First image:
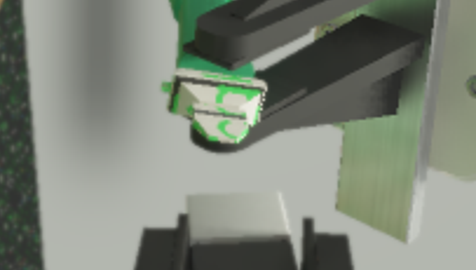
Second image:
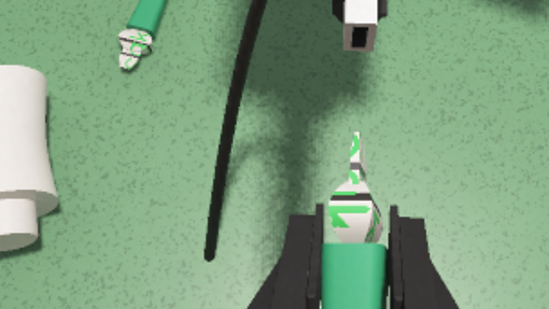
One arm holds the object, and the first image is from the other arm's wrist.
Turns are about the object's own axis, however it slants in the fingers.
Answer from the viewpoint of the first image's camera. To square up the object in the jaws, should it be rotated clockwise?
no
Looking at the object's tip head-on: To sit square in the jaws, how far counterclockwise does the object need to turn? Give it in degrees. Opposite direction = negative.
+8
